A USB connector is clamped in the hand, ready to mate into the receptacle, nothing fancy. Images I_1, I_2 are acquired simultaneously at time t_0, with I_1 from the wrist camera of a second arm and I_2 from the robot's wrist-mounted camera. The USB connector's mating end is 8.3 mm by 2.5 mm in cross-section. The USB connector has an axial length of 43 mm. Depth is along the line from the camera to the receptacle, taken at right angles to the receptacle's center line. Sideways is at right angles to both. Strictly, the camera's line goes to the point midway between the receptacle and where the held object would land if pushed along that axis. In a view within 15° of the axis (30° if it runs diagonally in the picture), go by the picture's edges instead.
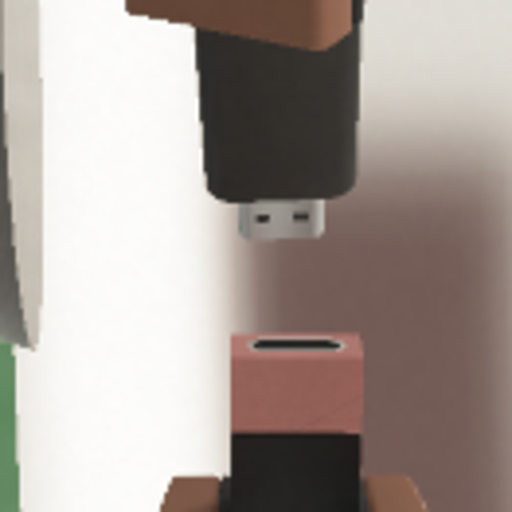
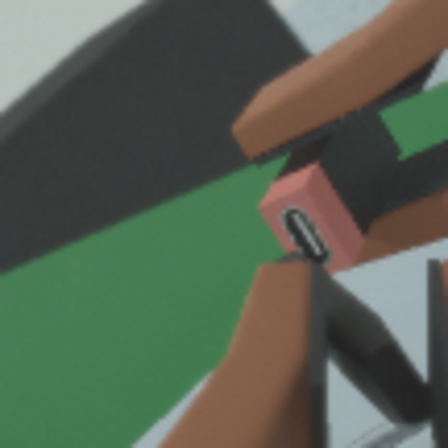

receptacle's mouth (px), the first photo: [296, 345]
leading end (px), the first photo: [281, 231]
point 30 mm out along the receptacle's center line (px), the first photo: [300, 49]
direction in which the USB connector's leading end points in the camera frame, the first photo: [0.02, 0.60, 0.80]
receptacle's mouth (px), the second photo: [305, 236]
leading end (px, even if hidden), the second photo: [295, 287]
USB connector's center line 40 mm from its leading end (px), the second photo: [393, 378]
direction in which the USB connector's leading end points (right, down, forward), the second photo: [-0.29, -0.14, 0.95]
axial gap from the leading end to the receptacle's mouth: 1.2 cm
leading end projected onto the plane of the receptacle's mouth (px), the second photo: [315, 244]
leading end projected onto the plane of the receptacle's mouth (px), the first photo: [280, 347]
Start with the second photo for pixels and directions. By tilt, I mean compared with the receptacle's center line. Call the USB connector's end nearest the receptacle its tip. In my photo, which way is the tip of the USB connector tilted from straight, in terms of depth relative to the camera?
Away from the camera
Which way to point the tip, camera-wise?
Toward the camera.
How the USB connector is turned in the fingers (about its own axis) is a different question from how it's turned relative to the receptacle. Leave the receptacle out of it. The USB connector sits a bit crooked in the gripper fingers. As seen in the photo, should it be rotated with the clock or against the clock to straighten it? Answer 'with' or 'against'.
with
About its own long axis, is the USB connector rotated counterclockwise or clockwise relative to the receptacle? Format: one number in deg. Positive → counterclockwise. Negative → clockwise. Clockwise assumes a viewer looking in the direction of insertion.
2
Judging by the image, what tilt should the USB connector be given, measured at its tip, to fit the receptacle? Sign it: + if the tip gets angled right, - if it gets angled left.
19°
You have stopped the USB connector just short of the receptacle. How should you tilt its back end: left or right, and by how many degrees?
Left, 19°
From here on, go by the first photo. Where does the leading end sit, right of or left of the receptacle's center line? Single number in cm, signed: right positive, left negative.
-0.2
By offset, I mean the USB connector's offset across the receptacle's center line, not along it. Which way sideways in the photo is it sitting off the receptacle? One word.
left
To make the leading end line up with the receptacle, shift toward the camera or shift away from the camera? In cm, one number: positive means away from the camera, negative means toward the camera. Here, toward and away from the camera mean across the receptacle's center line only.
0.1
